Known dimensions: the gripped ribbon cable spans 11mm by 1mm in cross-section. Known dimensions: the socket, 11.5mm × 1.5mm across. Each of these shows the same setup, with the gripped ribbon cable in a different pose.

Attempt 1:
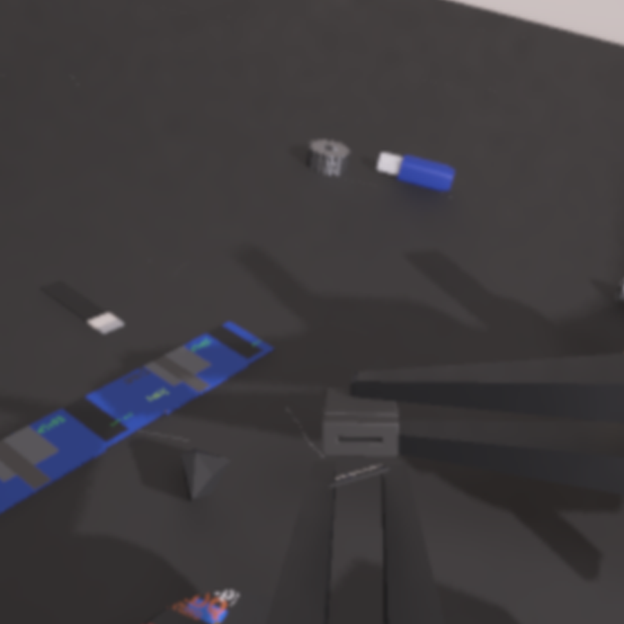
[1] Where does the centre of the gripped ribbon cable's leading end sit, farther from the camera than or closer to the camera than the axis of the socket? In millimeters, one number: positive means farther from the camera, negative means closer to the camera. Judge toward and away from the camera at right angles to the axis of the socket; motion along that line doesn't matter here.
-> 2.6

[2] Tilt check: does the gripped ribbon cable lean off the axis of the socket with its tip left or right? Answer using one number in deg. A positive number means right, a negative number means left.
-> 0

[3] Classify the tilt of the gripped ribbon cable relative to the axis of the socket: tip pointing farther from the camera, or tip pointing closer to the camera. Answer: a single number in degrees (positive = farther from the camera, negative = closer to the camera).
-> 30
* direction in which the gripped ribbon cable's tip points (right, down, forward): [0.02, 0.03, 1.00]

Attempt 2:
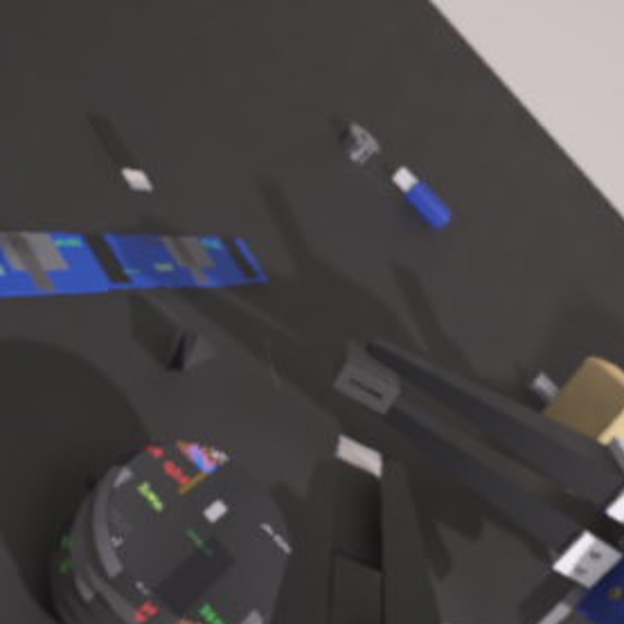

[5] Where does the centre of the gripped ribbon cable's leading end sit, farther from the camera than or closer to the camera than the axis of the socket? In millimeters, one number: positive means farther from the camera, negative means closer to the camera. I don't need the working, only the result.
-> -7.5

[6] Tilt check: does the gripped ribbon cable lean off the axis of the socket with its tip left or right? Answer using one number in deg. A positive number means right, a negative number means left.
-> 0

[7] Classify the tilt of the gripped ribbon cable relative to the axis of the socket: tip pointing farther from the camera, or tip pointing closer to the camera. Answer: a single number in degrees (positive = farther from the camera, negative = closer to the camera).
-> 0
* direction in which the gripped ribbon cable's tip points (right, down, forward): [0.03, -0.47, 0.88]

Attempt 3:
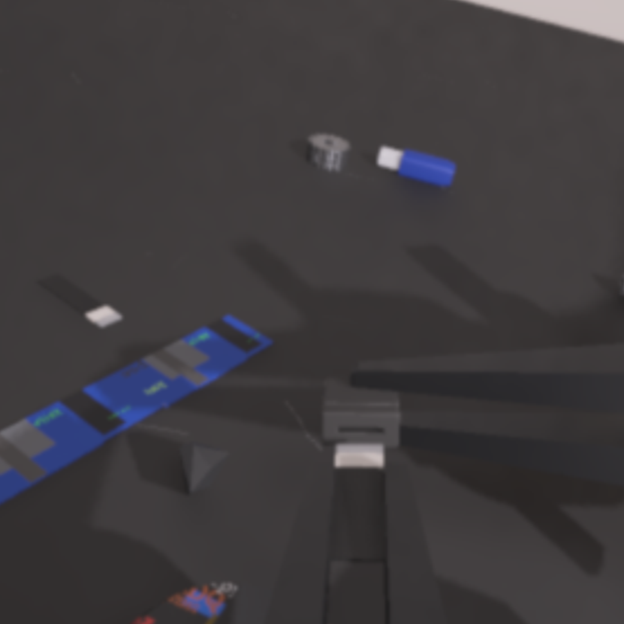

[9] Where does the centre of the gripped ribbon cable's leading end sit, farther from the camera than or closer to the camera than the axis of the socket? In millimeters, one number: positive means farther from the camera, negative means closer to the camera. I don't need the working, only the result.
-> 0.0

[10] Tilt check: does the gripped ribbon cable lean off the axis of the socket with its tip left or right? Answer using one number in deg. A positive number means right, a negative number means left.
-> 0

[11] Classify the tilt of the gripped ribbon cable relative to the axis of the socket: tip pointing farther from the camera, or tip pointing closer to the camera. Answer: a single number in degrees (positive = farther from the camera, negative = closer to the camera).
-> 0
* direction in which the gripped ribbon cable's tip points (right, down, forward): [0.03, -0.47, 0.88]
